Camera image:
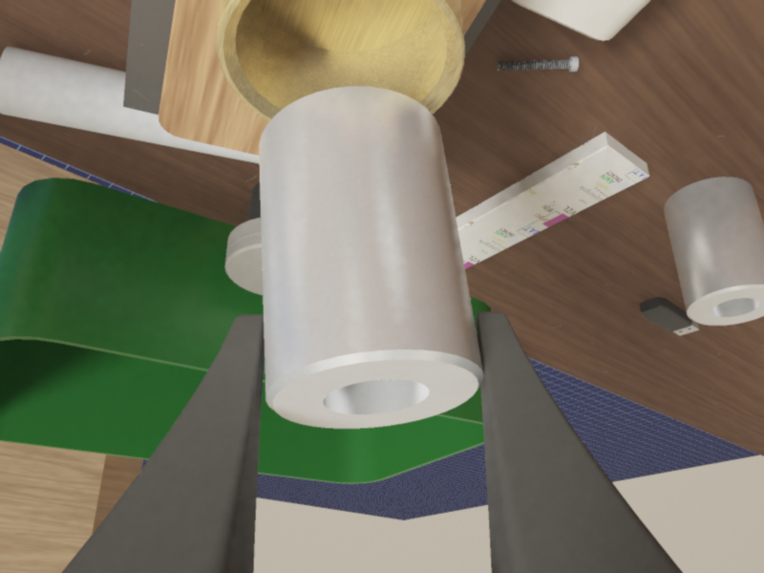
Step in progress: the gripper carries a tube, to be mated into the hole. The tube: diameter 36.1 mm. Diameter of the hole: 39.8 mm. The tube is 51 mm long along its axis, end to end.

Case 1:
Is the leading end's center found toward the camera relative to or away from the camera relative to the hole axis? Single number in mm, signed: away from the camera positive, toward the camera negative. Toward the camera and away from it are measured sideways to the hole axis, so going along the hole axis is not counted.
12.8

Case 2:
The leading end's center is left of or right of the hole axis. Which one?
right

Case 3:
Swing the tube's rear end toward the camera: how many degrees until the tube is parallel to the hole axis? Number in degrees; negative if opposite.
0

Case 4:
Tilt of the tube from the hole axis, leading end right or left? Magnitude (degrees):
5 degrees left

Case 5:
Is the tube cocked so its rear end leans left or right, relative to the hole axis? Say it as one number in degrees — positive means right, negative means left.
5

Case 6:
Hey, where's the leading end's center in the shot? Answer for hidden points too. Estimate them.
(351, 151)

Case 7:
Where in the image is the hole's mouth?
(341, 63)

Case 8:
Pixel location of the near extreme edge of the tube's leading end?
(353, 86)

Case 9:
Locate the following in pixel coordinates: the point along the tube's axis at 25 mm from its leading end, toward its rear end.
(362, 260)

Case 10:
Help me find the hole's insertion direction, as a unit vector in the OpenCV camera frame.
[-0.01, -0.89, 0.46]

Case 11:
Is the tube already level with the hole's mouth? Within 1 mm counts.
no

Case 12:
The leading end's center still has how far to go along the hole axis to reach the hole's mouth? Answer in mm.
10.4 mm

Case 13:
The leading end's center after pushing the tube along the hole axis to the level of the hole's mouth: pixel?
(352, 110)

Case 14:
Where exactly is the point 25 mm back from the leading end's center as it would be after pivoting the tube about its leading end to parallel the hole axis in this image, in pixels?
(349, 261)
